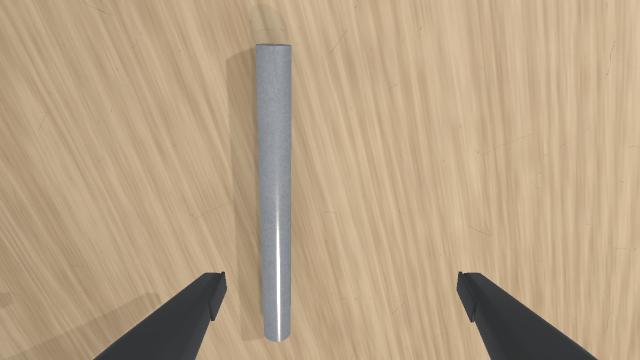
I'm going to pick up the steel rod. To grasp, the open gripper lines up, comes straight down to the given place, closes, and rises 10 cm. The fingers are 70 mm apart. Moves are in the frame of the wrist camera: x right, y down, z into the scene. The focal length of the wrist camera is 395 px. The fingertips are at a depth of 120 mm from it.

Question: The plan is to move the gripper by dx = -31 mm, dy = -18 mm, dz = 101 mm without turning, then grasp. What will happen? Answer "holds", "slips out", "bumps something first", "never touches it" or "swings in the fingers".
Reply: holds

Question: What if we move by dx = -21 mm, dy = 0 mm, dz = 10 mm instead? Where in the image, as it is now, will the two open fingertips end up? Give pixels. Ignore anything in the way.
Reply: [168, 272] and [380, 273]
